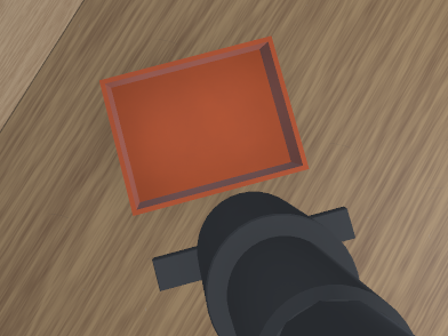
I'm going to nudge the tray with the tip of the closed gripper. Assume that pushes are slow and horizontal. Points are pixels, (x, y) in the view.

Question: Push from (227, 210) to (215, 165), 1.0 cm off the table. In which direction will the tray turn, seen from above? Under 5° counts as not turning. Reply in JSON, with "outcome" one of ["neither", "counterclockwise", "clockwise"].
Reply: {"outcome": "neither"}
